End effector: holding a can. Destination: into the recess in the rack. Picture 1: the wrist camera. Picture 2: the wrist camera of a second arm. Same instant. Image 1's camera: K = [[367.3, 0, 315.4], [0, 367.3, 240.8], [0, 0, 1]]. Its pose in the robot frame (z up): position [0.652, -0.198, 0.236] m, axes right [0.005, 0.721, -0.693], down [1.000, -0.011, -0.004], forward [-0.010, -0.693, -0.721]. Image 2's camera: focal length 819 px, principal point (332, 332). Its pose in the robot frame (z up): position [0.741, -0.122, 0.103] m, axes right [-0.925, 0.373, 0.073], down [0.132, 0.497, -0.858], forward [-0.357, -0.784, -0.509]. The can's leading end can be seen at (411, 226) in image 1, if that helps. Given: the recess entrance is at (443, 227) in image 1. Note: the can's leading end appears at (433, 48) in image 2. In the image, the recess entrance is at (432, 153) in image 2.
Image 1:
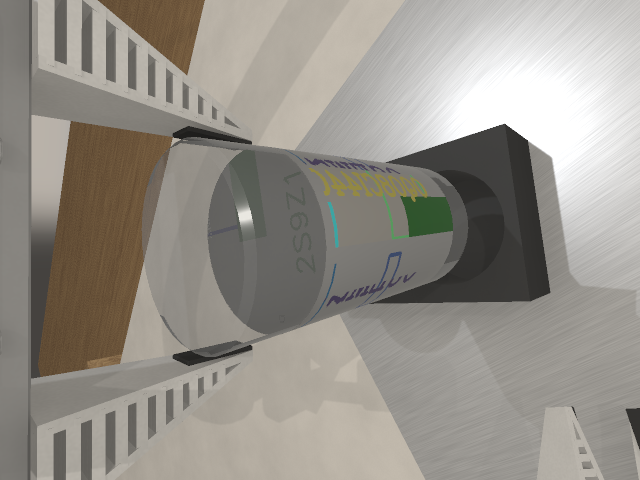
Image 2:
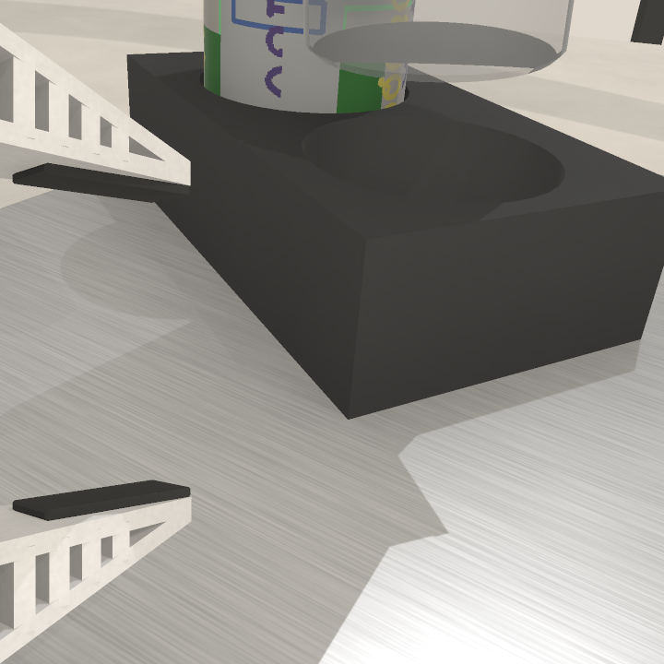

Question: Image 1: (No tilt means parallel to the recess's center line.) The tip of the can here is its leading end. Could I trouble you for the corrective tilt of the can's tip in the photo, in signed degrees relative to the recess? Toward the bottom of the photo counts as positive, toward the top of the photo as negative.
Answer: +5°
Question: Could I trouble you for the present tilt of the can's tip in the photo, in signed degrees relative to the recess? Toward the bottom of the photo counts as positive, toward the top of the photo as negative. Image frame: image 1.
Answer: -5°
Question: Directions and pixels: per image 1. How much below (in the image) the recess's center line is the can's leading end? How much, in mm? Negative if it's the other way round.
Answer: 0.6
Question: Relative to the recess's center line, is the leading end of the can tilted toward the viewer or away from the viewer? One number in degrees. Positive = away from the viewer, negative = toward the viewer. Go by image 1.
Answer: 1
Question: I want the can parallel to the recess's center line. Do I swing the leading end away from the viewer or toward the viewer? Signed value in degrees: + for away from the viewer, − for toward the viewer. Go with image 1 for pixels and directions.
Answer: -1
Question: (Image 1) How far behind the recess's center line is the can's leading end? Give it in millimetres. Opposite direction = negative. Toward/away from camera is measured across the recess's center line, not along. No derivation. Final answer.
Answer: 6.5
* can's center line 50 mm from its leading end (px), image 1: (351, 232)
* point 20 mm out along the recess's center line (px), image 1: (425, 226)
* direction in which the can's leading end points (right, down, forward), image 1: [0.69, -0.08, 0.72]
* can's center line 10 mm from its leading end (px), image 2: (435, 2)
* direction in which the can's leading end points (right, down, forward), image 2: [0.00, 0.84, 0.54]
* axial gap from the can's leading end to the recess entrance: 23.1 mm
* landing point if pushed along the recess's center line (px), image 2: (420, 145)
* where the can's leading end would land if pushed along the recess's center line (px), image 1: (431, 227)
